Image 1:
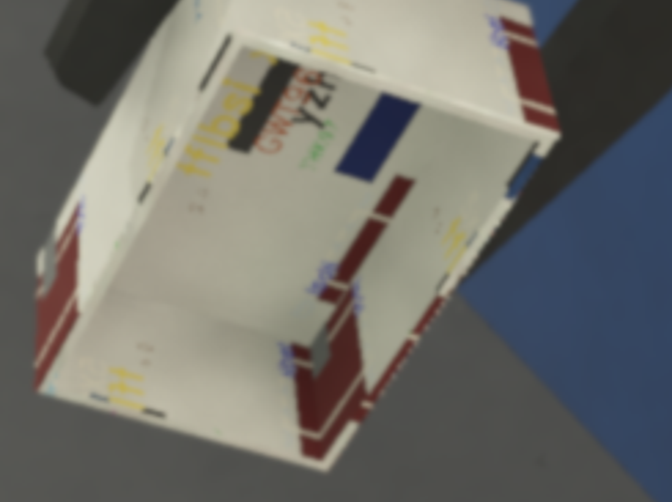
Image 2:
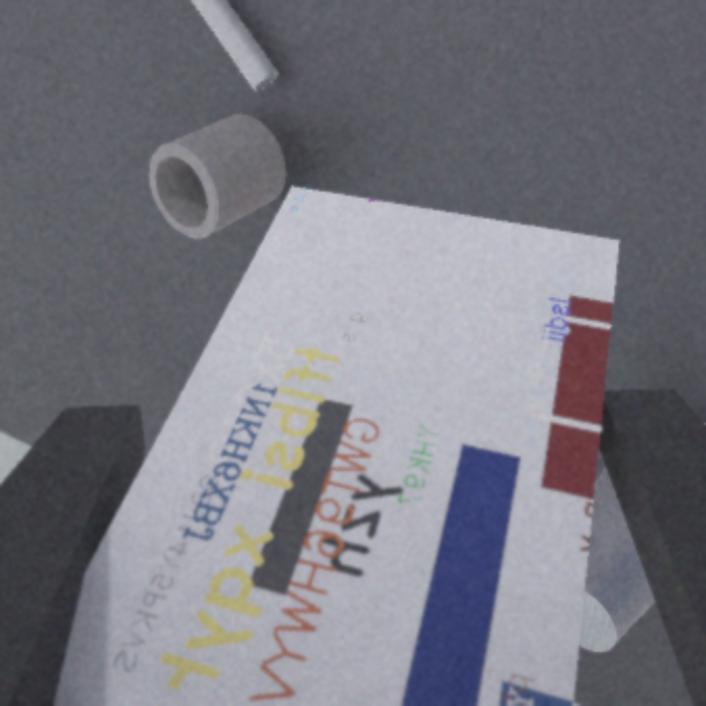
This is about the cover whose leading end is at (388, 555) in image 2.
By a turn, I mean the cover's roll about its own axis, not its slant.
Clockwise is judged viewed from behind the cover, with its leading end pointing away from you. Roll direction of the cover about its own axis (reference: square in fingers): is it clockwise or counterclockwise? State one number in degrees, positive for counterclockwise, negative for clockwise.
-17
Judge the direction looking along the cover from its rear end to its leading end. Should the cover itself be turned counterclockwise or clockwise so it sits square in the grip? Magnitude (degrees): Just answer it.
17 degrees counterclockwise
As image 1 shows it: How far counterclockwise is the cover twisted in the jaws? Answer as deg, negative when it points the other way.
17
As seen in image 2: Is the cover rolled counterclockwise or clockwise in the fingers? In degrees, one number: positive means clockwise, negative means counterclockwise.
17
